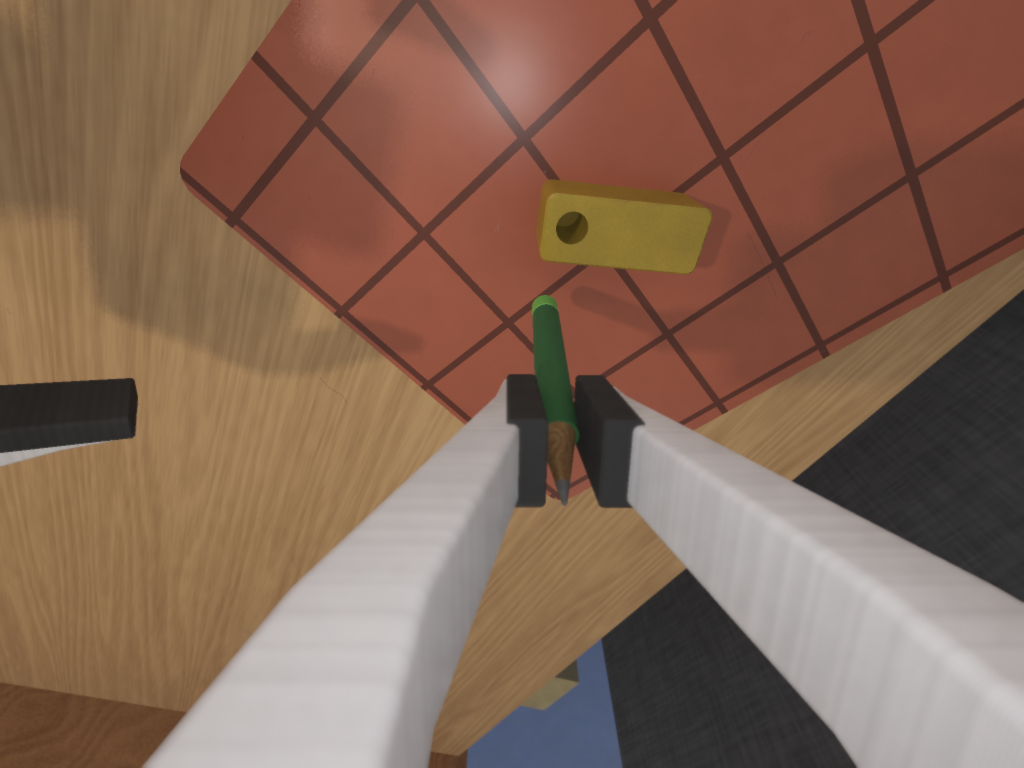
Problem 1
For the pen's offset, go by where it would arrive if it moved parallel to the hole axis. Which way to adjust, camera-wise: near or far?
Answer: Near.
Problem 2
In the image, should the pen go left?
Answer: No
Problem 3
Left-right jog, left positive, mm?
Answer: -18.8 mm
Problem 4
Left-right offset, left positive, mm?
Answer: 18.8 mm
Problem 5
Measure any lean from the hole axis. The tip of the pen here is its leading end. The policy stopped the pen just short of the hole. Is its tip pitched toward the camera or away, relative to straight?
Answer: Its tip is pitched away from the camera.
